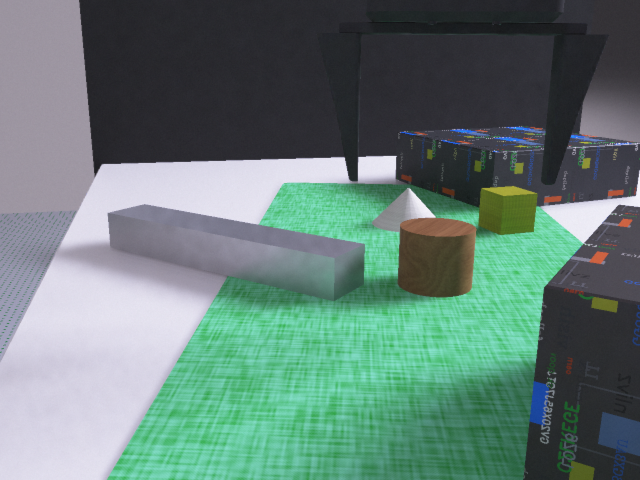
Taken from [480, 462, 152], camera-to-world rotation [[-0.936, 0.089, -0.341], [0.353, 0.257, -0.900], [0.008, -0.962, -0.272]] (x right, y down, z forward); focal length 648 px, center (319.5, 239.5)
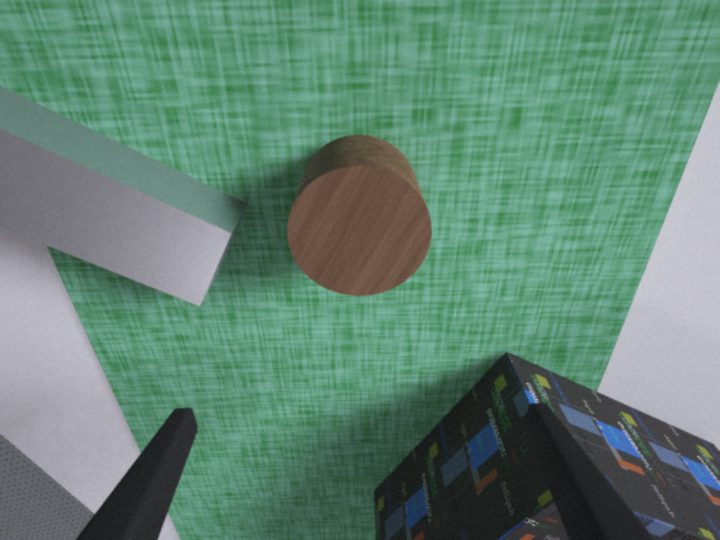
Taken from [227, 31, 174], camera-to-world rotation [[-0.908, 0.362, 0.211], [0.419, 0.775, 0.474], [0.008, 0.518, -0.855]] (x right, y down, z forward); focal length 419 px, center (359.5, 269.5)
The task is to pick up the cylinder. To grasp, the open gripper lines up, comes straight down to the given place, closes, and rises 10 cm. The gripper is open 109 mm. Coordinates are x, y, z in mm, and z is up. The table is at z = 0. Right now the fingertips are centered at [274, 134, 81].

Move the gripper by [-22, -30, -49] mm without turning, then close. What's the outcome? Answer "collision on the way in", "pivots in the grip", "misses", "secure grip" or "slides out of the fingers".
secure grip

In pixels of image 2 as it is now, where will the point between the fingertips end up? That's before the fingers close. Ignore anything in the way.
[378, 246]
